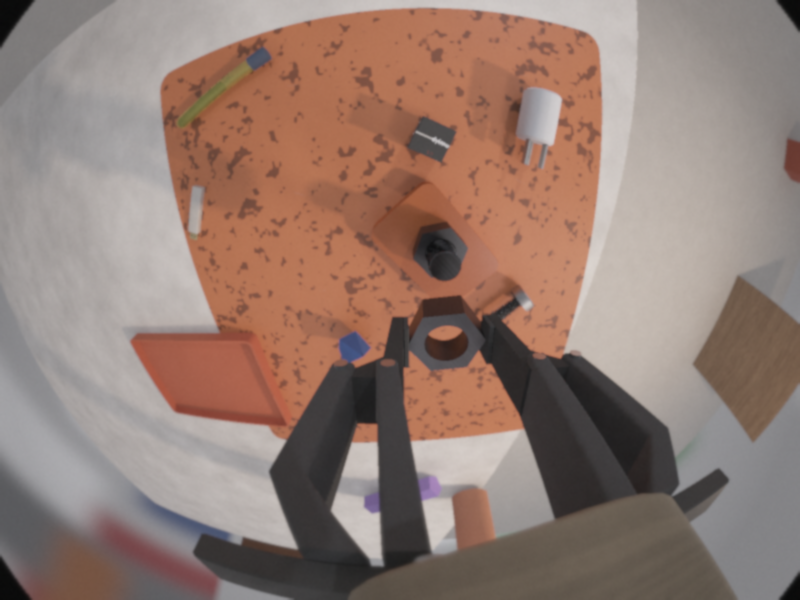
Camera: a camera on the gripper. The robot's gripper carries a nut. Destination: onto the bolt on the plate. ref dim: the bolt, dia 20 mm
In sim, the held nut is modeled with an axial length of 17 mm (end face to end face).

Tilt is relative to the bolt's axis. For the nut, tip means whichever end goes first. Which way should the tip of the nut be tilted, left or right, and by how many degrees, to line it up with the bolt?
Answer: Left, 3.5 degrees
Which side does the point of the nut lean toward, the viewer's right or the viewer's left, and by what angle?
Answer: The viewer's right, 3.5°
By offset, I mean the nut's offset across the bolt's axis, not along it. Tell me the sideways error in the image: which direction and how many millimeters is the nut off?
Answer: Left, 8.9 mm
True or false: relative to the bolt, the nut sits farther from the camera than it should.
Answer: True
